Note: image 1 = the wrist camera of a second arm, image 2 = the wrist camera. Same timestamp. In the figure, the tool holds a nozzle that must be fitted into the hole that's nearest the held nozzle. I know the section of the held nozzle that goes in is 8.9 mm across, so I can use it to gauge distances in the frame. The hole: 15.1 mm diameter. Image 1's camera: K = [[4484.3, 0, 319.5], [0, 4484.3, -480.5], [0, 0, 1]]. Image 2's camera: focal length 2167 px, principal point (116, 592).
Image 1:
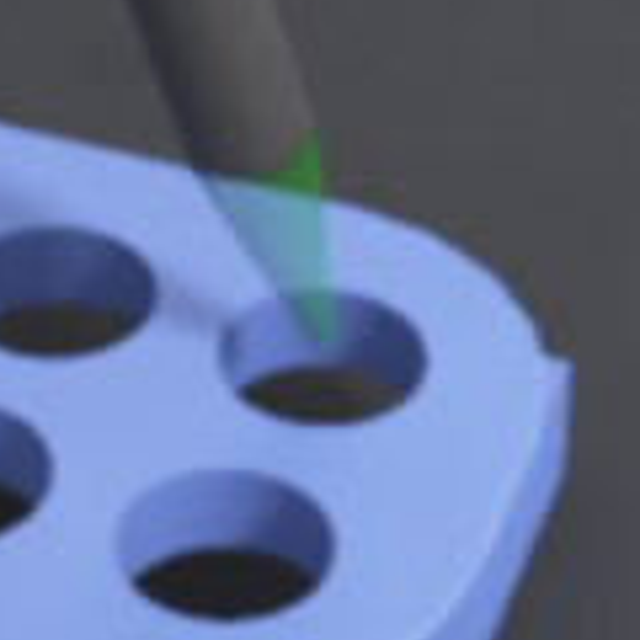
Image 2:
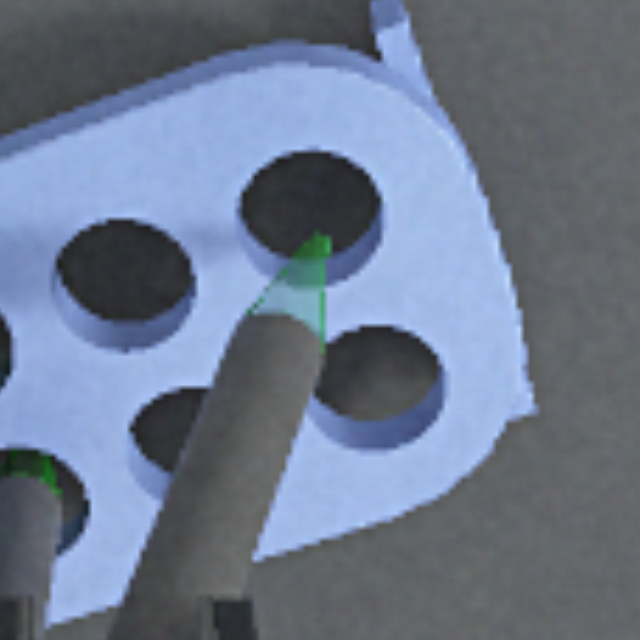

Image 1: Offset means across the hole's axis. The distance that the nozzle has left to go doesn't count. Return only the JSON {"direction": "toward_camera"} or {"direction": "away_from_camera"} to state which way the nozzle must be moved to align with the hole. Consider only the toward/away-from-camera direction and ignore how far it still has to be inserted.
{"direction": "away_from_camera"}
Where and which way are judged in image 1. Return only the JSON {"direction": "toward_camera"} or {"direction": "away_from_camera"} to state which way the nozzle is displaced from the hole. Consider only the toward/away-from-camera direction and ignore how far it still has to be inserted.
{"direction": "toward_camera"}
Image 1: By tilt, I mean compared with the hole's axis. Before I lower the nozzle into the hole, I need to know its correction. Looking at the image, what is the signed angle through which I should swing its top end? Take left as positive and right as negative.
-17°
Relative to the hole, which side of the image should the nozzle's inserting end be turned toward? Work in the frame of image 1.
Left
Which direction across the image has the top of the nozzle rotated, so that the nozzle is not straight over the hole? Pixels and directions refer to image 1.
Left
